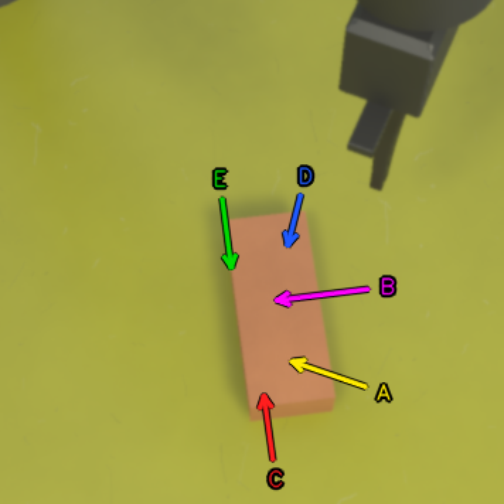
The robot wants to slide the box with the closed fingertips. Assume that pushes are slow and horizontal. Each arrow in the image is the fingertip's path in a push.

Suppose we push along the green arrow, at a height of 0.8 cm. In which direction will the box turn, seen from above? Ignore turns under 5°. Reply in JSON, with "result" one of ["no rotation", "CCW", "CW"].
{"result": "CCW"}
